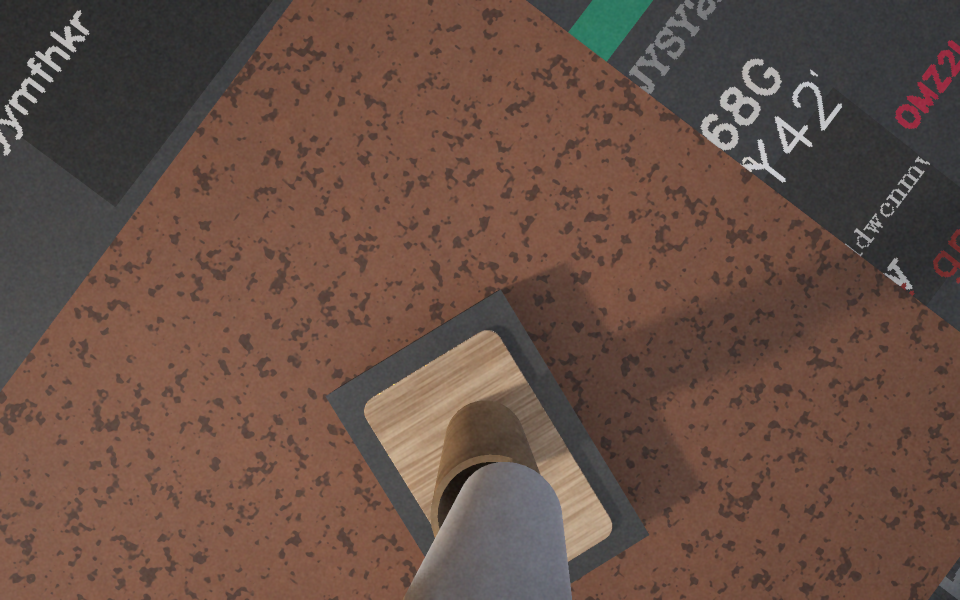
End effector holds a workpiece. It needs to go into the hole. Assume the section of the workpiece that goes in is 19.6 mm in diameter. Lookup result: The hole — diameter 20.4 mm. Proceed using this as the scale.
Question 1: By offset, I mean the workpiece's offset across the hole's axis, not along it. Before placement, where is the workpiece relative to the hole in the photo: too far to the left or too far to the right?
It's too far to the right.

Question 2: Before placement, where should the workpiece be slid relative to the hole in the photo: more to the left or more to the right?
It should be slid more to the left.

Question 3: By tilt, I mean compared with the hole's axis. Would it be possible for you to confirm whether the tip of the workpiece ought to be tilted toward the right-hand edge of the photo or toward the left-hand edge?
It ought to be tilted toward the left-hand edge.

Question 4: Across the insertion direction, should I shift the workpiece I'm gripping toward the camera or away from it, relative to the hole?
I should shift it away from the camera.

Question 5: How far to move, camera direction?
3.5 mm away from the camera.
